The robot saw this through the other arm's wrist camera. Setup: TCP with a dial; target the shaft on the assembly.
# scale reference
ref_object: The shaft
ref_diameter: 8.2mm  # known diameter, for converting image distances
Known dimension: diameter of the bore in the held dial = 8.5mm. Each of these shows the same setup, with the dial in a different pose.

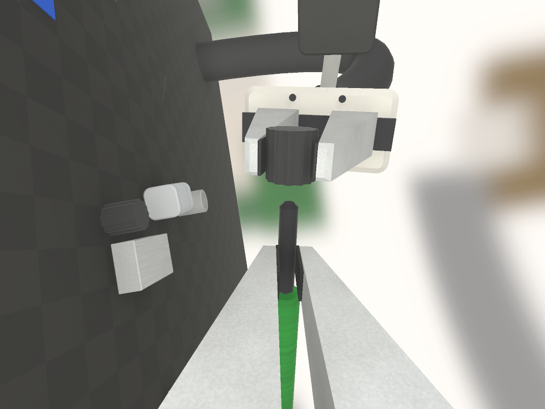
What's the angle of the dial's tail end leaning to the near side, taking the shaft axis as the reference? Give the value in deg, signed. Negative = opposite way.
0
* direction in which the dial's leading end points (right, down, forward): [-0.02, 0.94, 0.34]

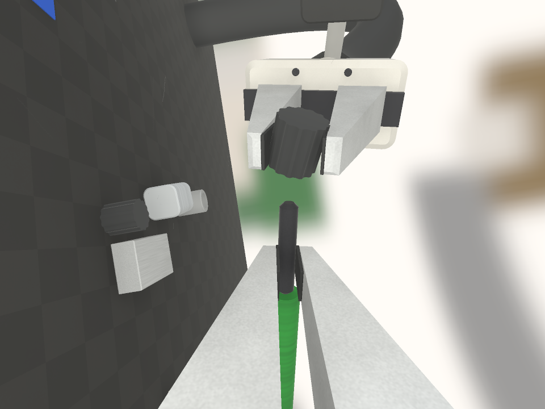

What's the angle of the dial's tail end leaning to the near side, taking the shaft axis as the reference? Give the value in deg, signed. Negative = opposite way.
18
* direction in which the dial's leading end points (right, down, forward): [-0.18, 0.76, 0.62]

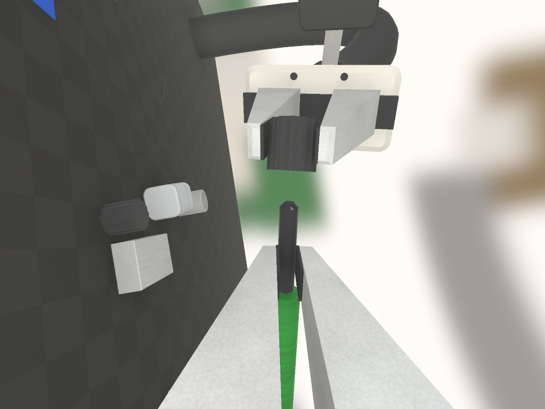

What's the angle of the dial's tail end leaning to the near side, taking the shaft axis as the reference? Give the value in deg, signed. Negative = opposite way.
-14
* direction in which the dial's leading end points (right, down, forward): [-0.06, 0.99, 0.11]

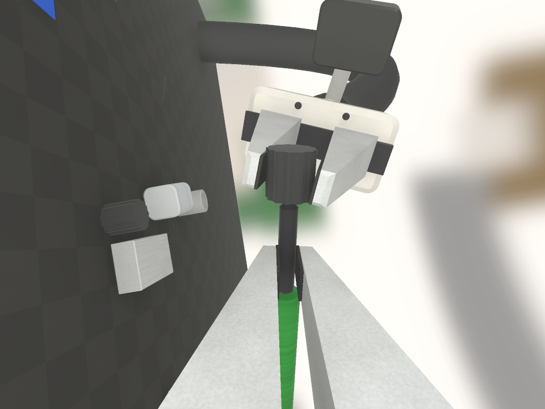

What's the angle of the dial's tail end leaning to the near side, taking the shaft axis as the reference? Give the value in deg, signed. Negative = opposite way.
0
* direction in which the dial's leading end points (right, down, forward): [-0.02, 0.94, 0.34]

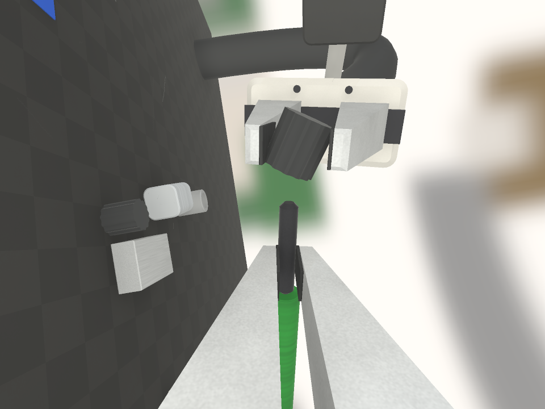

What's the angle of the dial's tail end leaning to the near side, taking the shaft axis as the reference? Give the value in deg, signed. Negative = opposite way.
1
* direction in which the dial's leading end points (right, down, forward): [-0.39, 0.85, 0.35]

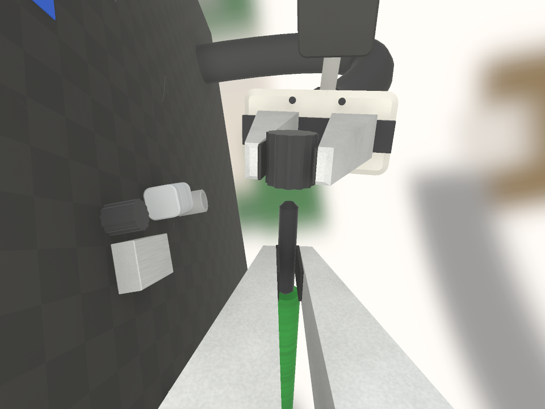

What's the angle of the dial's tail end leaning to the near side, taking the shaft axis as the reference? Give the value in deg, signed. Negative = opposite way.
0
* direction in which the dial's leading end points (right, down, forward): [-0.02, 0.94, 0.34]

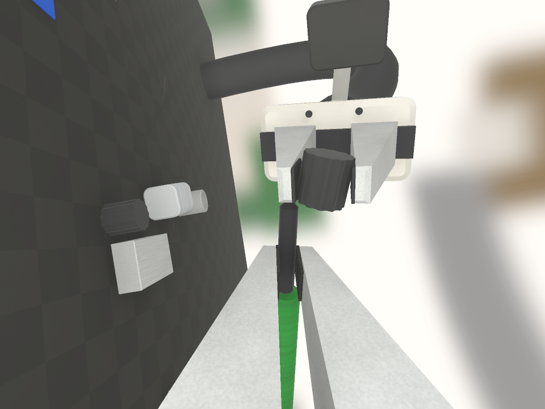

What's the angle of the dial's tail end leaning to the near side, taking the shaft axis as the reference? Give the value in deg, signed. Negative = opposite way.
1
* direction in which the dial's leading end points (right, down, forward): [-0.13, 0.92, 0.36]

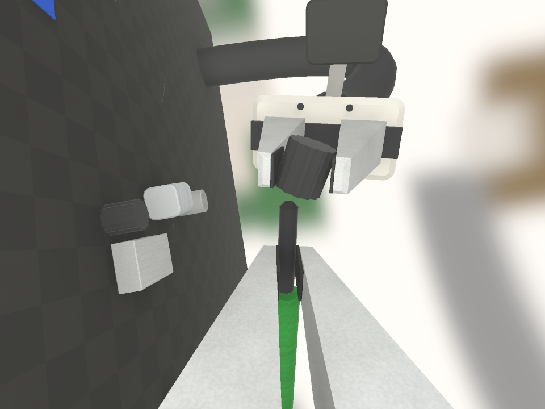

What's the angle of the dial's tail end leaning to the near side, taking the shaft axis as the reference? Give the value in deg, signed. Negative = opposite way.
3
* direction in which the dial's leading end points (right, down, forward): [-0.29, 0.87, 0.39]
